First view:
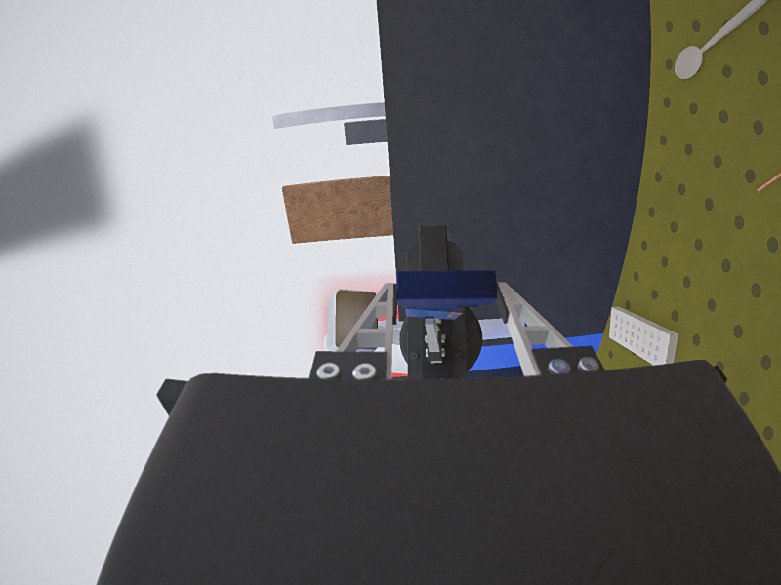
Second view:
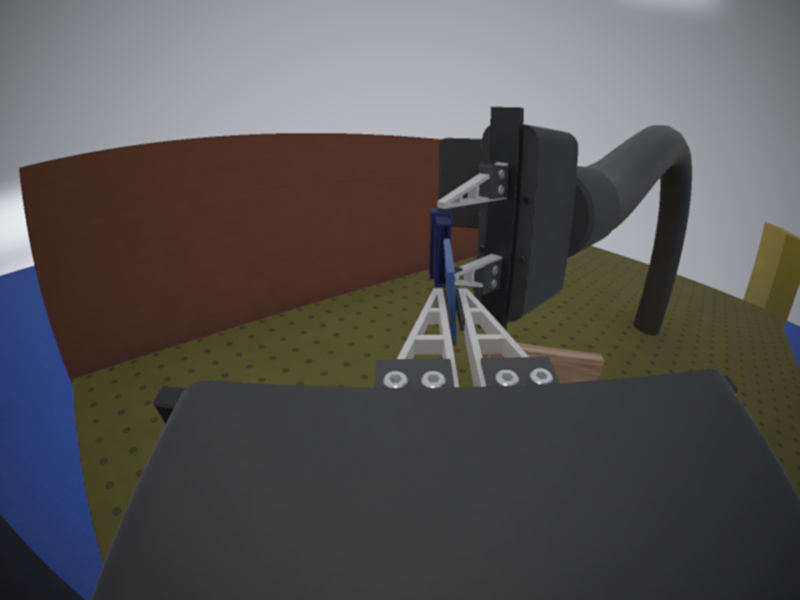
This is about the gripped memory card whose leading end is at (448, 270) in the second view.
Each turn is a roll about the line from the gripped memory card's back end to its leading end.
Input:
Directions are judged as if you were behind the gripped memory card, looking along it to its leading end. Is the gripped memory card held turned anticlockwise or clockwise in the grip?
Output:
Anticlockwise

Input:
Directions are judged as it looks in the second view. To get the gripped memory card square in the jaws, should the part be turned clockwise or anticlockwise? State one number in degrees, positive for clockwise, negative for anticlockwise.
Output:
5

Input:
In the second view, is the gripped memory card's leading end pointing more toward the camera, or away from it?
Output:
Away

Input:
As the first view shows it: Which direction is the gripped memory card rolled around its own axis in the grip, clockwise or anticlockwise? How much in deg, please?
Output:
Clockwise, 5°
